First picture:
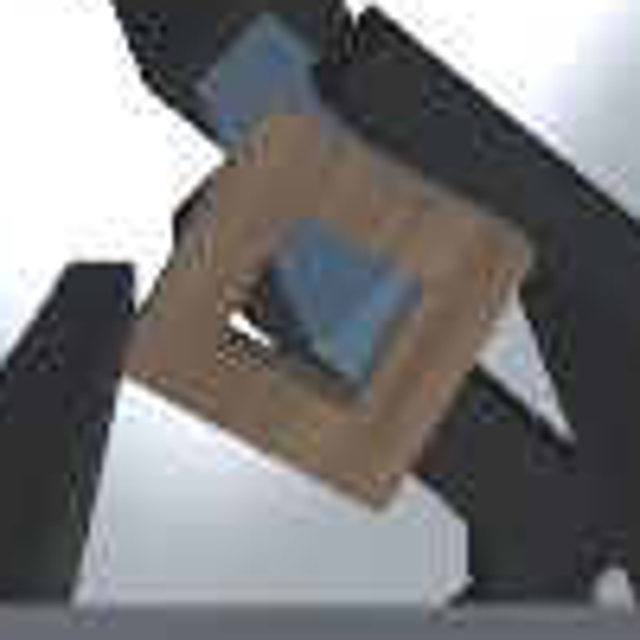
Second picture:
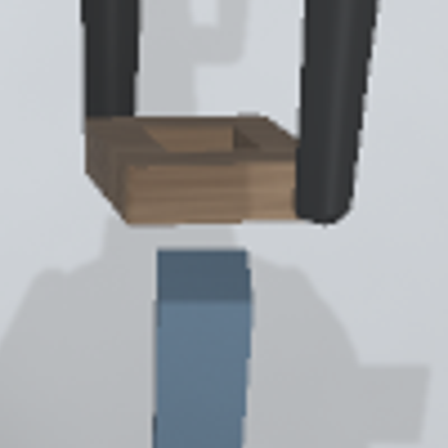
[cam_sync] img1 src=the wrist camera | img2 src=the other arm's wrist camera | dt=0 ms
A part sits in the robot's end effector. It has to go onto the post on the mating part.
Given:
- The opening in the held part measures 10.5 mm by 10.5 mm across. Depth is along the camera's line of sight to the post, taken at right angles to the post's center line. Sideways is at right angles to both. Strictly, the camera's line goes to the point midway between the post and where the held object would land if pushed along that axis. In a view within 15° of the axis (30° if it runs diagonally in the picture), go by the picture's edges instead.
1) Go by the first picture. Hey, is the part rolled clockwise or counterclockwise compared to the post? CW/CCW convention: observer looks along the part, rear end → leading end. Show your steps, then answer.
Across its leading end, its midline runs from (189, 218) to (453, 362)
Matched to the post, that would run from (209, 190) to (432, 390)
So it's rolled about 13° counterclockwise
So: Counterclockwise

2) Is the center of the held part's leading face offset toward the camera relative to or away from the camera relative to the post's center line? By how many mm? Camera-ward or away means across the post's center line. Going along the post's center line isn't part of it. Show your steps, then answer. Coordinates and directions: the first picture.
The first picture: leading end at (322, 291), post at (405, 341)
The second picture: leading end at (199, 194), post at (204, 275)
Let g be the gap along the axis, d the offset away from the first picture's camera, and s the offset to the right in the first picture
s ≈ -3.8 mm
In the first picture it looks -5.9 mm out along the axis: 0.51 g + 0.86 d + 0.02 s = -5.9
In the second picture it looks 8.8 mm out along the axis: 0.81 g - 0.56 d - 0.18 s = 8.8
Solving: g = 3.8 mm, d = -9.0 mm
So: 9.0 mm toward

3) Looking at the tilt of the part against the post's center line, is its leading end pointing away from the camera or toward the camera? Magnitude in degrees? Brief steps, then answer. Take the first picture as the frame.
Leading end at (322, 291)
10 mm back along its center line: (325, 325)
If it were straight, that would be at (352, 355)
The difference has a component of 35.4 px toward the camera
At about 12.99 px/mm, that's 35.4 / 12.99 = 2.7 mm
Its rear end leans asin(2.7 / 10) = 16° that way, so its leading end points away from the camera
So: 16° away

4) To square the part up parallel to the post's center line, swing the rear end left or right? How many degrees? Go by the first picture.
4° right

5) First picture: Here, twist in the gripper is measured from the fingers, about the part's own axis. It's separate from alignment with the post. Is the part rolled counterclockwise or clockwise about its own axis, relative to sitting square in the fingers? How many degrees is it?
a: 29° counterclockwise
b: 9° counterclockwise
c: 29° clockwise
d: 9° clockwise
c
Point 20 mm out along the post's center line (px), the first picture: (476, 476)
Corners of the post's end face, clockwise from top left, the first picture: (405, 256), (495, 331), (405, 423), (313, 351)
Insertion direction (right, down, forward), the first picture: [-0.19, -0.40, 0.90]
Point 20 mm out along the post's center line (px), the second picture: (211, 109)
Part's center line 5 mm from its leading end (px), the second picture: (201, 150)
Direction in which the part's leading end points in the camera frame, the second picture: [-0.03, 0.87, 0.48]
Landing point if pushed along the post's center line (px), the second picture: (198, 224)
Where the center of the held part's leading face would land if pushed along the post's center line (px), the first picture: (311, 268)
